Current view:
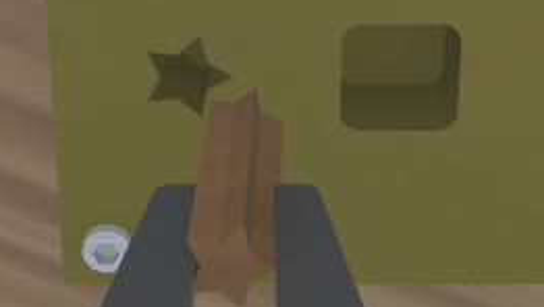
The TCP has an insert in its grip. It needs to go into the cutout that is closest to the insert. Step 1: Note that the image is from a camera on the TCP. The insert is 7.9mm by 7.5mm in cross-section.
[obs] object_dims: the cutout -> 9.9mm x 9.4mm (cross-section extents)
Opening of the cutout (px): (185, 78)
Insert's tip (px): (242, 121)
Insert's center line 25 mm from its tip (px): (229, 258)
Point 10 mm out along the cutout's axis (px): (179, 124)
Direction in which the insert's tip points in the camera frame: [0.03, -0.27, 0.96]
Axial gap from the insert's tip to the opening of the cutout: 10.3 mm
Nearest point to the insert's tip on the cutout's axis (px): (179, 125)
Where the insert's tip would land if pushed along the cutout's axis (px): (244, 74)
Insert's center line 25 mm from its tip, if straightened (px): (238, 273)
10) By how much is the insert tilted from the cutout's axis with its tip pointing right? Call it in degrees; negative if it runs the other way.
2
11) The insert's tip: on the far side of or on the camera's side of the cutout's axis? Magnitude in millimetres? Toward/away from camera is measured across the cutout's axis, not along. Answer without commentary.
Camera's side, 1.0 mm
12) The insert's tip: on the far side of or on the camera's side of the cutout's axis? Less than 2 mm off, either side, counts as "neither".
neither
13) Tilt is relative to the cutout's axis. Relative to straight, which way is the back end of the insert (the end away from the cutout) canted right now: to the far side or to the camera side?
Camera side
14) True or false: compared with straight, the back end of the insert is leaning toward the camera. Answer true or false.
true
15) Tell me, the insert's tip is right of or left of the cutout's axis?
Right
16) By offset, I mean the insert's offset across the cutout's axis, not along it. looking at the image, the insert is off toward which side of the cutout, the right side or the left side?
the right side
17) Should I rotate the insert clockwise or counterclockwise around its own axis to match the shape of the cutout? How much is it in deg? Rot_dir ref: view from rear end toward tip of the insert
0°
